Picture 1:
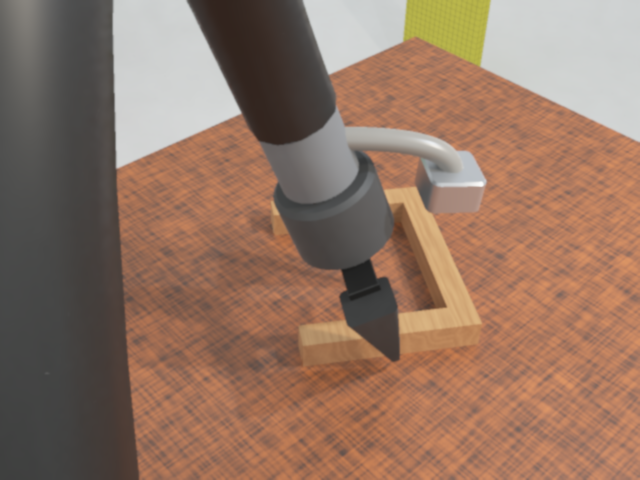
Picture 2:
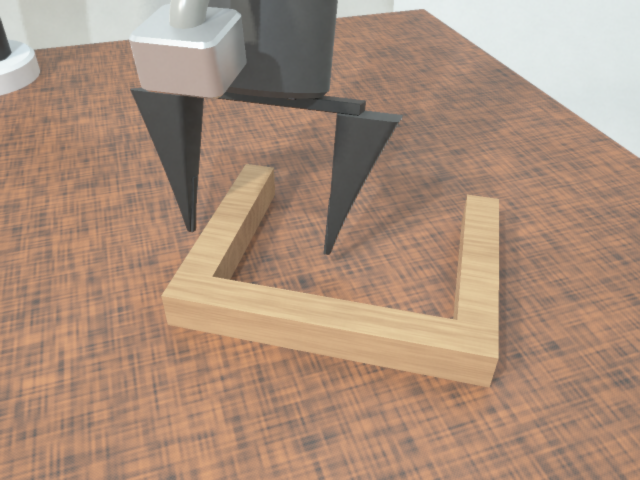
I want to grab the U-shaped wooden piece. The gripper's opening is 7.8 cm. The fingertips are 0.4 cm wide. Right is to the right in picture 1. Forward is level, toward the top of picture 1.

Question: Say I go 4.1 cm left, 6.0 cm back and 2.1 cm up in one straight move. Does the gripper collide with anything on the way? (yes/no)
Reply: no
